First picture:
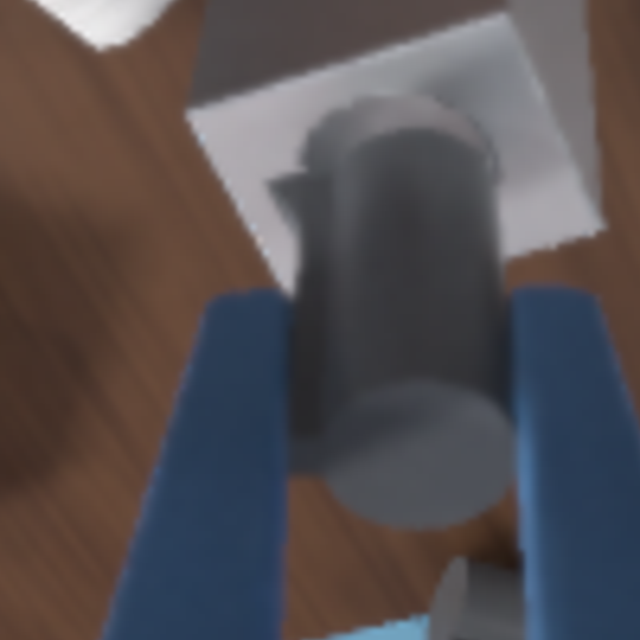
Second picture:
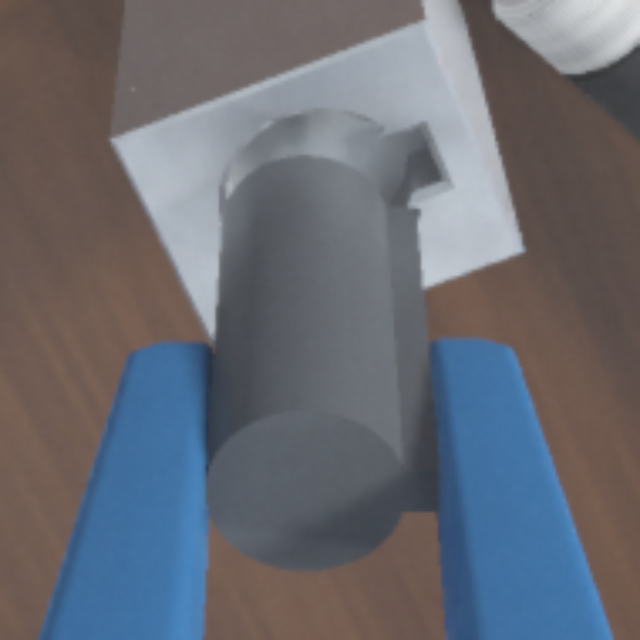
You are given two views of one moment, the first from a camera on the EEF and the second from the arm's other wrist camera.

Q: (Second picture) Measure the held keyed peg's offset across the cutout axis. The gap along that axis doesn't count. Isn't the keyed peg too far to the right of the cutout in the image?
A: No
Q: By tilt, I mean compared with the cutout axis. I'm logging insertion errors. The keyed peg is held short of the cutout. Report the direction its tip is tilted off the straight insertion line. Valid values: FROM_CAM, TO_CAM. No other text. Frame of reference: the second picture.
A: TO_CAM
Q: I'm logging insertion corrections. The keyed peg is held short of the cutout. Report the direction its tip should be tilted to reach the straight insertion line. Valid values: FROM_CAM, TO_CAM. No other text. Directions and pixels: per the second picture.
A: FROM_CAM
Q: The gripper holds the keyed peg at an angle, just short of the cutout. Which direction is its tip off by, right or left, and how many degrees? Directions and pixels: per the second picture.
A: Right, 2 degrees
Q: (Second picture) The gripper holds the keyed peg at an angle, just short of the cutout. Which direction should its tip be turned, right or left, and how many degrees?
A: Left, 2 degrees
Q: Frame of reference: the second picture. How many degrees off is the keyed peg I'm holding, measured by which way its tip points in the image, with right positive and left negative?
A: 2°
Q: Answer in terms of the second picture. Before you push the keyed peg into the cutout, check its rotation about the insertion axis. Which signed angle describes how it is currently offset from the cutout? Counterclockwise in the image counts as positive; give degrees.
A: -21°
